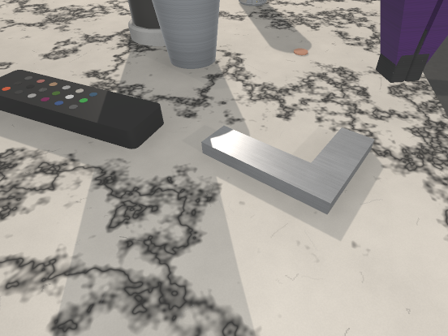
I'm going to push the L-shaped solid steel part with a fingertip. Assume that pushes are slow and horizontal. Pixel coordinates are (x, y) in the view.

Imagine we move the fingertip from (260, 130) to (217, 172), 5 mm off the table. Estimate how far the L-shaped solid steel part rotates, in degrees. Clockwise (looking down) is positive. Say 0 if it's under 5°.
-41
